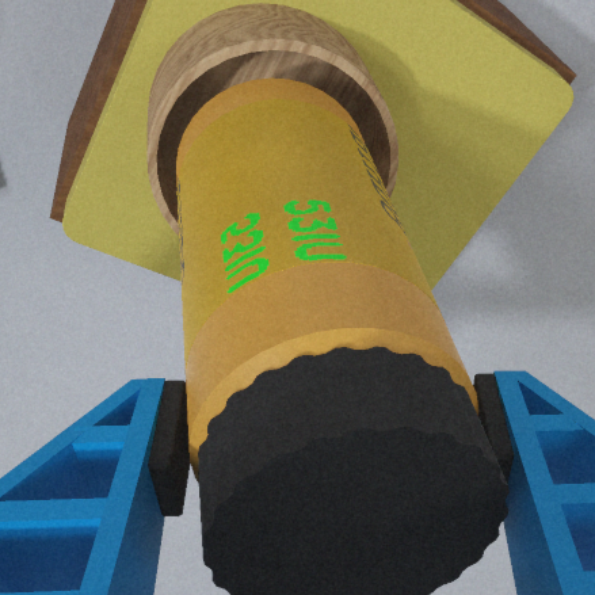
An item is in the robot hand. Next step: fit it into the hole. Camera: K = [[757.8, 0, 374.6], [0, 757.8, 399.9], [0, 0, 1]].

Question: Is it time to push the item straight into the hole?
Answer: Yes. It's lined up and straight, so slide it straight in.
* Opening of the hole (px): [277, 171]
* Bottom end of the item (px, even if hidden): [273, 169]
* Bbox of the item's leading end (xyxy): [187, 86, 354, 242]
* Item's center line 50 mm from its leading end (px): [312, 334]
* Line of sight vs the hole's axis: 27°
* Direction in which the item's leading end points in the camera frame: [-0.21, -0.68, 0.70]
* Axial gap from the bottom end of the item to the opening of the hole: 2.0 mm
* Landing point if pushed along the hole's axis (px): [271, 165]
